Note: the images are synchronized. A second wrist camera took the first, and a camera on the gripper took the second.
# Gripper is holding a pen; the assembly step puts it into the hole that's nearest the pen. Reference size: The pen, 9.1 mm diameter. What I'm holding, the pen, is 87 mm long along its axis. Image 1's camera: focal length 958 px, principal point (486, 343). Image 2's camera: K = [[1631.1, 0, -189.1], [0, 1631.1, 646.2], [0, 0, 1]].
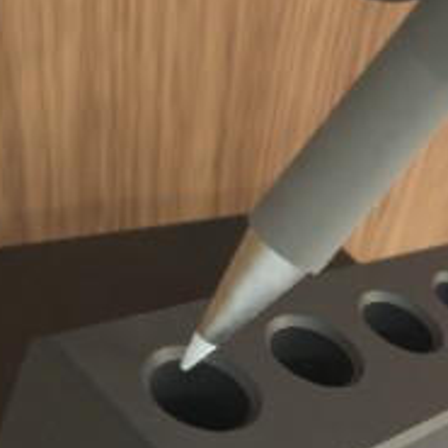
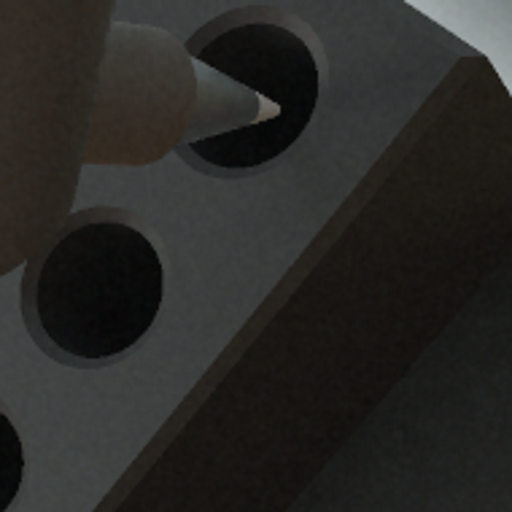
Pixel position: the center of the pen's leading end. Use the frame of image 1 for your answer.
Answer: (183, 366)
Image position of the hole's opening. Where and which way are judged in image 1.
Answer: (204, 387)
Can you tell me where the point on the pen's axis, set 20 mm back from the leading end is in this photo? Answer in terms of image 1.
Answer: (297, 227)
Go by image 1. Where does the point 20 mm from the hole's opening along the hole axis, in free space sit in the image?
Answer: (274, 238)
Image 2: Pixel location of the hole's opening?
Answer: (242, 92)
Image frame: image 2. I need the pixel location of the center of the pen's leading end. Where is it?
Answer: (274, 110)
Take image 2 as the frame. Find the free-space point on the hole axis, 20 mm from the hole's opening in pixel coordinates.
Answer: (150, 12)
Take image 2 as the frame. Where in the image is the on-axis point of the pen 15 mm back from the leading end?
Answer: (162, 99)
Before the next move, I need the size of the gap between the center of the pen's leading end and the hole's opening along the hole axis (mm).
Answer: 0.3
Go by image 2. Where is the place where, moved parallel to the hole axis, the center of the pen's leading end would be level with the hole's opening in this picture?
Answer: (276, 111)
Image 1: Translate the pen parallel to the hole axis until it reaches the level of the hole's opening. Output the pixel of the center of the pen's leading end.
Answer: (182, 368)
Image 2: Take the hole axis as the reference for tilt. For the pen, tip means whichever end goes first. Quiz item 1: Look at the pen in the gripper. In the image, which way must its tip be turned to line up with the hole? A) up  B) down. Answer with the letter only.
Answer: B
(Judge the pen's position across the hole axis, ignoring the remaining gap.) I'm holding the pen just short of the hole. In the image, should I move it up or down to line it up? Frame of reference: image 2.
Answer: up
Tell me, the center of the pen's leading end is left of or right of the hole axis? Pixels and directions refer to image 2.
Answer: Right
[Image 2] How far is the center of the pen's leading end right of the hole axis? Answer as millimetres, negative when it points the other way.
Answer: 2.6
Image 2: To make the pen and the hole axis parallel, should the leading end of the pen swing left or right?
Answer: Left
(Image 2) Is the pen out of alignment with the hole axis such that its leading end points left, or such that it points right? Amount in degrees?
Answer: 14° right
